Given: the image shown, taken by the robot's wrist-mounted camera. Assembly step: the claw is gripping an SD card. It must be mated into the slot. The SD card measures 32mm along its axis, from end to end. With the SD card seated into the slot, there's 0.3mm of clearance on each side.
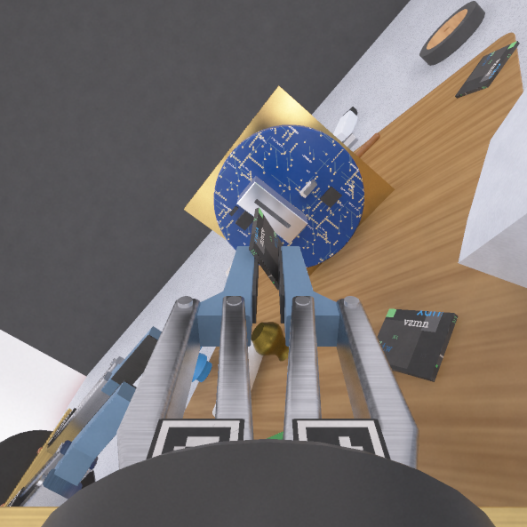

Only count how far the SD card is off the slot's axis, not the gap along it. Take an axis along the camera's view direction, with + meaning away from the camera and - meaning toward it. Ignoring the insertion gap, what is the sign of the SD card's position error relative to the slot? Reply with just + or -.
-
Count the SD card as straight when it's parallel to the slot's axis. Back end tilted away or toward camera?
away
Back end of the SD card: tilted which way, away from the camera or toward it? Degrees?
Away from the camera, 11°
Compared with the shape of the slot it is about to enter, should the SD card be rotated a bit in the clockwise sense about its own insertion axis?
No
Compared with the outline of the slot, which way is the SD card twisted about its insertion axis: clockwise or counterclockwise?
It's twisted clockwise.
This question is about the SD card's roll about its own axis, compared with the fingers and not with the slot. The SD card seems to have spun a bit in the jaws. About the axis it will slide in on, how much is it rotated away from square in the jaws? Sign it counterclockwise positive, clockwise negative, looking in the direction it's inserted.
29°
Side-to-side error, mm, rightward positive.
-1.8 mm
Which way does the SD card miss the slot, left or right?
left
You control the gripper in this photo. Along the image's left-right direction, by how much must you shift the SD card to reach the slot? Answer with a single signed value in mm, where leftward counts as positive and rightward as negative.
-1.8 mm
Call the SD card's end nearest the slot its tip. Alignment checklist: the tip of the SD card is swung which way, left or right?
right
